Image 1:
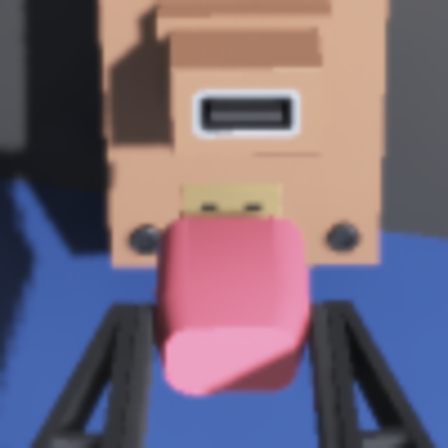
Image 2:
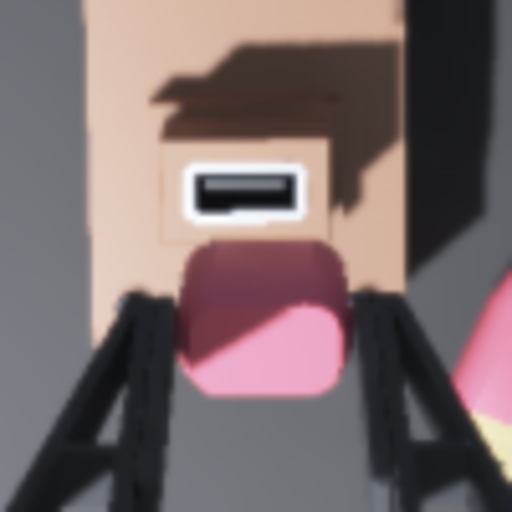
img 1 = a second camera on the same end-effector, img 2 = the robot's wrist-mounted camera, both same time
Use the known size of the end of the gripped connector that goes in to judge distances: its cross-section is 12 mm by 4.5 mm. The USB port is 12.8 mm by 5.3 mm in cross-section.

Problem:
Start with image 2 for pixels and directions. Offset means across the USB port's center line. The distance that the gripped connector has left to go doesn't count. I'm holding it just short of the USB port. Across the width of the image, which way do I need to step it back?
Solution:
To the left.
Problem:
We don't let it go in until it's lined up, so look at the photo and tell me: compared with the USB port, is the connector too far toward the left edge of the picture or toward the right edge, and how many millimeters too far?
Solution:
Toward the right edge, 2.3 mm
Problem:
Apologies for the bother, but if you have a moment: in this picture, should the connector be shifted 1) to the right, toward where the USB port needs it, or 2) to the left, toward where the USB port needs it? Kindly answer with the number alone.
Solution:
2
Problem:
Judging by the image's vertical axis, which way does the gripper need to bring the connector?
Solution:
Up
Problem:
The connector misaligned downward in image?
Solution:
Yes
